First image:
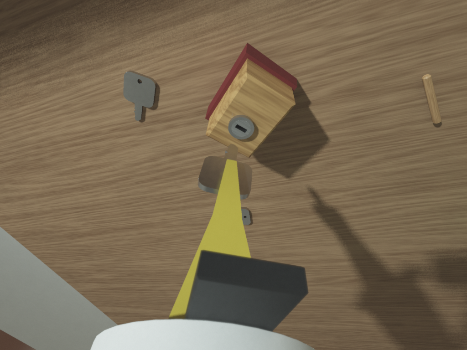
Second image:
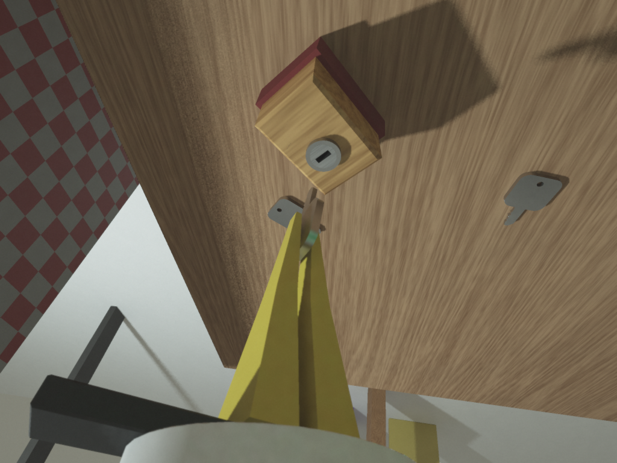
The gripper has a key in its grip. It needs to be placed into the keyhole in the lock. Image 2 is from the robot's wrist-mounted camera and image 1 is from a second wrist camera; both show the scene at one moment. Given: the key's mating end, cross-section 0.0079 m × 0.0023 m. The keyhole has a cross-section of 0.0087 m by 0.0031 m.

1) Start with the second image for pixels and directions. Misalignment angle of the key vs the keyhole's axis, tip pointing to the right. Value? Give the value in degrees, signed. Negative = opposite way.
+5
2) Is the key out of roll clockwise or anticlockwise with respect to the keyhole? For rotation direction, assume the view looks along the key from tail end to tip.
anticlockwise
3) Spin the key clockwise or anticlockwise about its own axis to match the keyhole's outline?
clockwise
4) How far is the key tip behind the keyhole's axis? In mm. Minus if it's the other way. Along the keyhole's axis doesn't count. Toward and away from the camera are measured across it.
+3.8
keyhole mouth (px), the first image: [241, 128]
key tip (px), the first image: [232, 145]
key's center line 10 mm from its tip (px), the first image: [230, 154]
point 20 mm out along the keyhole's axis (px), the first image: [239, 145]
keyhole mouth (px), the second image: [323, 156]
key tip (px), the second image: [312, 190]
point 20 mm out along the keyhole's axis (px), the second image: [322, 178]
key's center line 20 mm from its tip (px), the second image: [305, 217]
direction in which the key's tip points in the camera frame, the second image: [0.15, -0.68, 0.72]
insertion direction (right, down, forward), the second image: [0.06, -0.67, 0.74]
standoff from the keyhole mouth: 24.9 mm
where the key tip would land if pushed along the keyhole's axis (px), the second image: [314, 162]
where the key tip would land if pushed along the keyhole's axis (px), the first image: [234, 124]
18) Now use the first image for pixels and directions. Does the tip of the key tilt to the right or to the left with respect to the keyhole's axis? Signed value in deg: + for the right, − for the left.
+3
